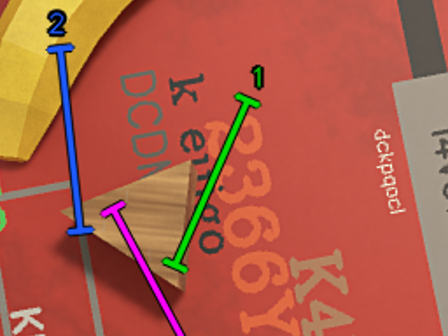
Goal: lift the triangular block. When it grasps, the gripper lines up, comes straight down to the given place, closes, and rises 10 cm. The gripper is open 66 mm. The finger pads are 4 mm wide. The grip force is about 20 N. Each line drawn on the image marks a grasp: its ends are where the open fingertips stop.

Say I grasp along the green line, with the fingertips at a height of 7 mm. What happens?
A finger hits the triangular block on the way in.
